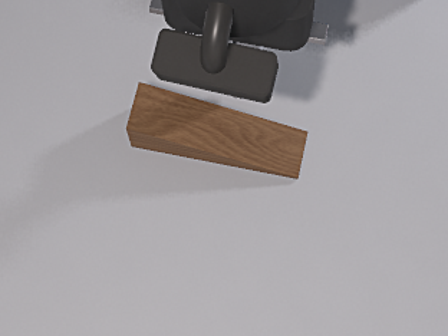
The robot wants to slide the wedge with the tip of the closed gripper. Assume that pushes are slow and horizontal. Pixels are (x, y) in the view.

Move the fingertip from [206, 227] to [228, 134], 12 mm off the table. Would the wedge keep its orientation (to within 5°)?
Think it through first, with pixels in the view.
In the view, it goes mostly up.
The center of mass is at [196, 129].
The push's line passes right of the center of mass.
Pushing up, right of the center of mass, turns it counterclockwise.
Answer: No.
